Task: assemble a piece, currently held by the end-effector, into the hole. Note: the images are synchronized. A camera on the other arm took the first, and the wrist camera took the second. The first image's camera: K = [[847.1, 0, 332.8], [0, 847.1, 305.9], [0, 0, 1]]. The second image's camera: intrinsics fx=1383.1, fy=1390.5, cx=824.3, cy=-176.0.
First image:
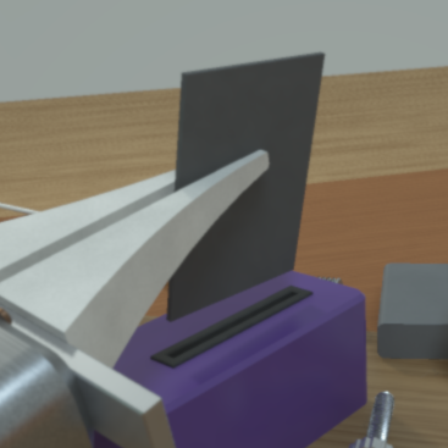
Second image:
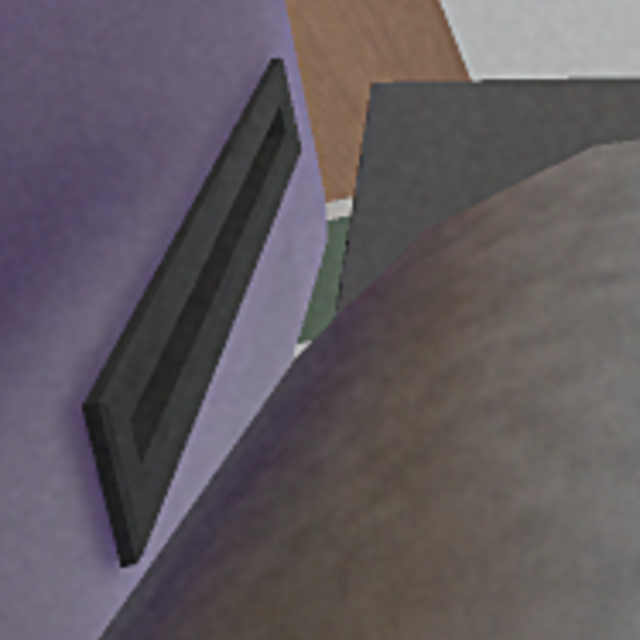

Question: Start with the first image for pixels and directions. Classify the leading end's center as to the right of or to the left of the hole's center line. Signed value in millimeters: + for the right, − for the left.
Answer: -0.1

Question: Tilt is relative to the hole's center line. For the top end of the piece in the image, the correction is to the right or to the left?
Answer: left

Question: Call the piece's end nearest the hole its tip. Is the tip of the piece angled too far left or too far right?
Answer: Too far left

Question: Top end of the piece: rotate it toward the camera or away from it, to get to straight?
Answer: Away

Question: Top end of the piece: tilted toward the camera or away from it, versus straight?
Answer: Toward

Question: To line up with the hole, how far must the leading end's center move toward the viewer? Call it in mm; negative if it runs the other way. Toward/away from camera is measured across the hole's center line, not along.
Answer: 1.2

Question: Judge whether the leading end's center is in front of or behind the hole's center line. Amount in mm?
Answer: 1.2 mm behind
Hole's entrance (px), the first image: (237, 321)
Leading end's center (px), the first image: (234, 293)
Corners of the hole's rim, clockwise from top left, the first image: (166, 354), (291, 290), (298, 292), (173, 357)
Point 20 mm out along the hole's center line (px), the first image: (232, 270)
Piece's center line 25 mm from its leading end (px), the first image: (241, 230)
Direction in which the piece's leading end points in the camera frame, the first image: [-0.15, 0.86, 0.50]
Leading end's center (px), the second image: (353, 201)
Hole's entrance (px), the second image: (232, 240)
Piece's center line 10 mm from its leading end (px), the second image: (467, 196)
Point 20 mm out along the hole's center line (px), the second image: (461, 191)
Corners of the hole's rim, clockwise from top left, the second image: (285, 100), (291, 131), (145, 472), (134, 422)
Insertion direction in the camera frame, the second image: [-0.97, 0.16, -0.20]
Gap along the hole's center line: 10.5 mm
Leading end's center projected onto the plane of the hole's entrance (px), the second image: (232, 226)
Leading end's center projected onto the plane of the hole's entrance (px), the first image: (237, 319)
